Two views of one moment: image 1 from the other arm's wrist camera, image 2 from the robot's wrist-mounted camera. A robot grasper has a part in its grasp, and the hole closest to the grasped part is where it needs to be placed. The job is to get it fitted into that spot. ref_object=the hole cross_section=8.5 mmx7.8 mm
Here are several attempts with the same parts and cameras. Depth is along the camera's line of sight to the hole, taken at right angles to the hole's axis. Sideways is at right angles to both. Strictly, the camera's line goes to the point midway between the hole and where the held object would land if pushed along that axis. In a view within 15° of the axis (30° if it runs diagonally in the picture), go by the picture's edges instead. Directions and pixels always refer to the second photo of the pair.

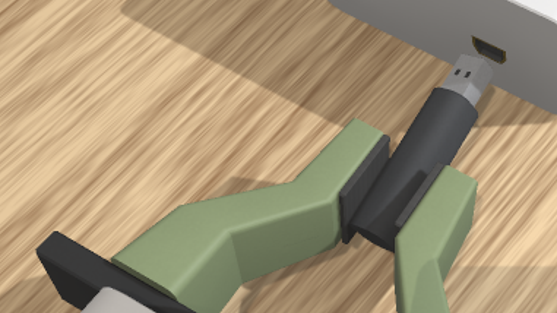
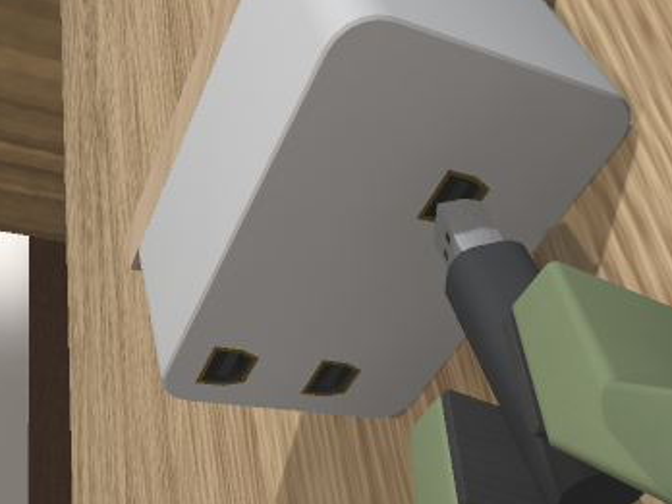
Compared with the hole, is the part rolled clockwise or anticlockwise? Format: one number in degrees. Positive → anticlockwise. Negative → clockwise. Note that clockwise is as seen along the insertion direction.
27.6

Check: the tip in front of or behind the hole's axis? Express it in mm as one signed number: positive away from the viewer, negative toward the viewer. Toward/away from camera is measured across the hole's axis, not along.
-1.8

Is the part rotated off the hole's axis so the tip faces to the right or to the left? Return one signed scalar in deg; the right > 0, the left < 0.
0.0

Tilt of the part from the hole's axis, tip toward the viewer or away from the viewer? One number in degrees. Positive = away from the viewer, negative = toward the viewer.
0.0
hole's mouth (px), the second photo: [455, 200]
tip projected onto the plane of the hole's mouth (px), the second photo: [445, 197]
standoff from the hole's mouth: 5.2 mm

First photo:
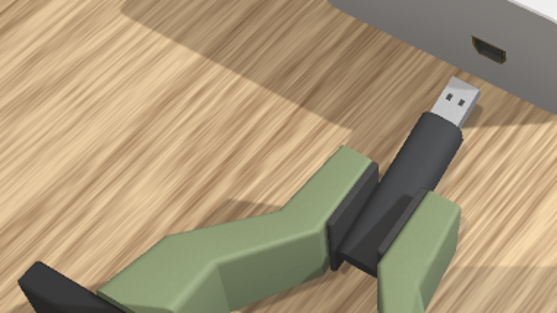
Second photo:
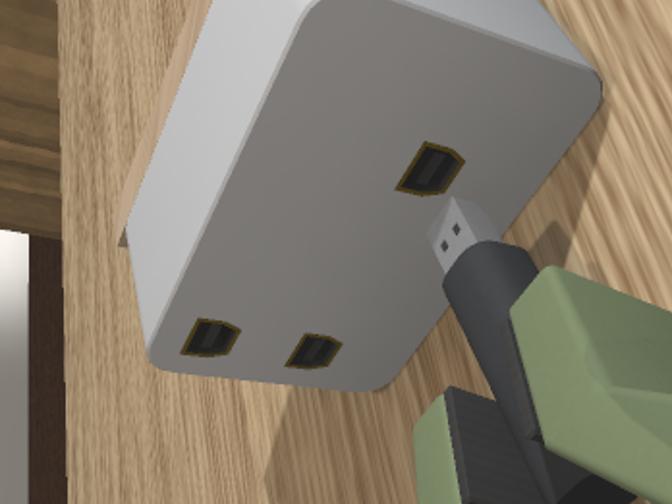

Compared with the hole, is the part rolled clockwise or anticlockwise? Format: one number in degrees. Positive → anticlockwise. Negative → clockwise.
0.0

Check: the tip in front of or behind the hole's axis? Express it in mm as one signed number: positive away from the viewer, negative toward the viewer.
0.0

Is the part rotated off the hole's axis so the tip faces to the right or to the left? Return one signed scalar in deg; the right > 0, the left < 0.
0.0

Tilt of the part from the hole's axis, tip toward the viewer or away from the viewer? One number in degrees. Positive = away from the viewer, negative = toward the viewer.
0.0
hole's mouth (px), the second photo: [432, 171]
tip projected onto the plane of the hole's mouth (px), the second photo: [432, 171]
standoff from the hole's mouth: 11.8 mm

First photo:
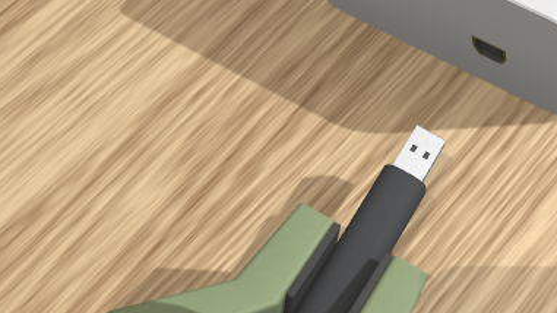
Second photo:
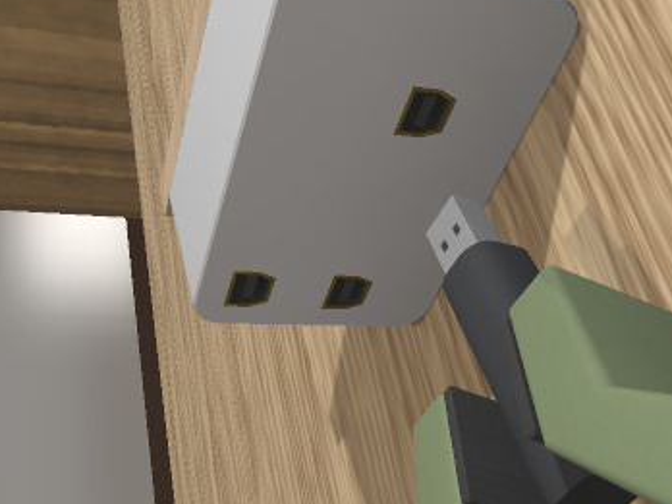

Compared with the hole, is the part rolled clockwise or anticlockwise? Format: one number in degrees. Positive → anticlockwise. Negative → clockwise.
-9.2

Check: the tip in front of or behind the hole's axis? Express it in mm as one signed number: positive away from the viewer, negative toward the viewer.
-3.7

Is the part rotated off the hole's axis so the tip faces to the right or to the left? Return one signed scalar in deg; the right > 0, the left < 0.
-0.4

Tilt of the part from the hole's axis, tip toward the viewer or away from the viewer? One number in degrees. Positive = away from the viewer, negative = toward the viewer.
0.4
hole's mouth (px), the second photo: [426, 113]
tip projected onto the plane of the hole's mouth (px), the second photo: [400, 110]
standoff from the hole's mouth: 29.4 mm

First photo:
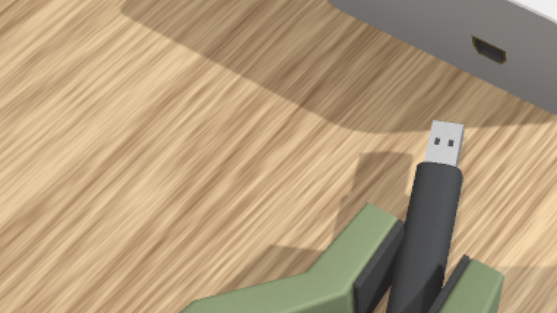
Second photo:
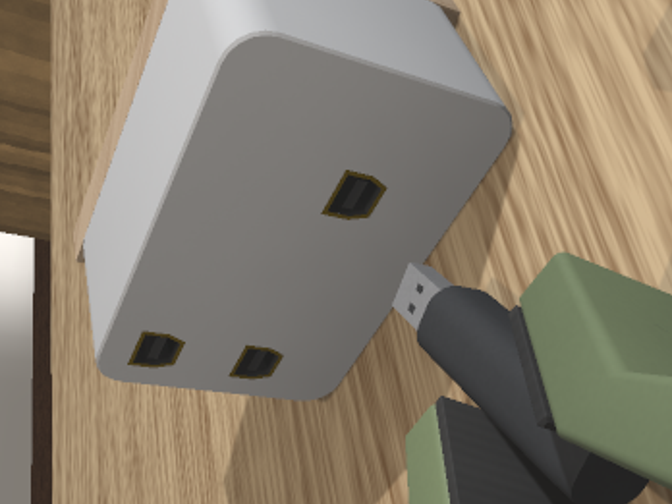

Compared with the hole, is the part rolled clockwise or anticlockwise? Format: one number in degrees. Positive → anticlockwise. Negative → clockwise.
0.0

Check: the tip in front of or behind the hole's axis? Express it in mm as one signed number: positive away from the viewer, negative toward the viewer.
3.9

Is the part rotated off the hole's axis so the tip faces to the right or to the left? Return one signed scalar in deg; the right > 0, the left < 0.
-14.1

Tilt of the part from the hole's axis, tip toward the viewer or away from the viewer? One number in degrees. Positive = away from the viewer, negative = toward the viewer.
13.3
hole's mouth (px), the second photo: [355, 197]
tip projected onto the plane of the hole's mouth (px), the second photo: [380, 203]
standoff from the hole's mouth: 21.8 mm

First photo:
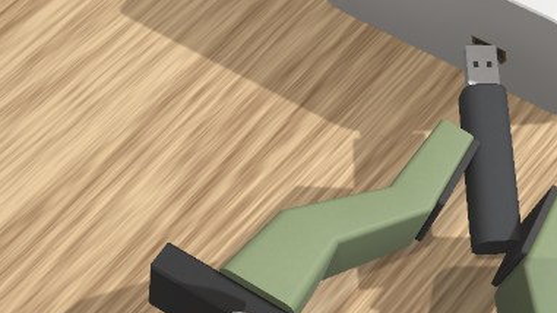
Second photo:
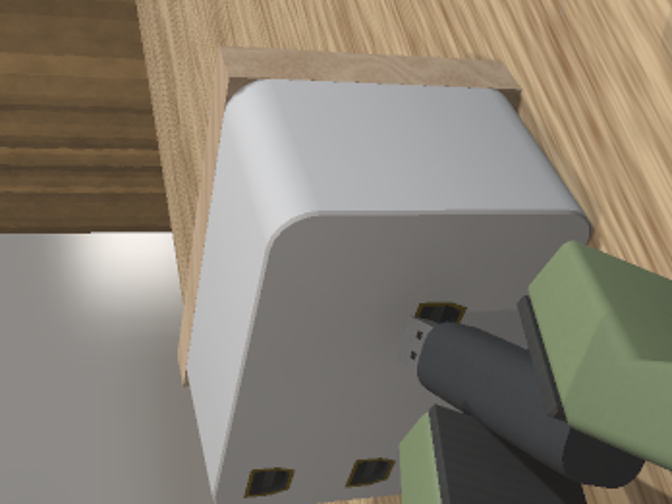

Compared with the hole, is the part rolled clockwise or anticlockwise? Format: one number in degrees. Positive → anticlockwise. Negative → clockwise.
-14.1

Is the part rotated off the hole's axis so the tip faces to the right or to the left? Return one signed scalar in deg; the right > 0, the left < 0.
-18.0

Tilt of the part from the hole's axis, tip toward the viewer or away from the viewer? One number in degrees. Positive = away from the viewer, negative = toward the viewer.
29.7
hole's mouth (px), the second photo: [436, 322]
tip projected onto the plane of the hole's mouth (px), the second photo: [415, 330]
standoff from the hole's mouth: 2.7 mm
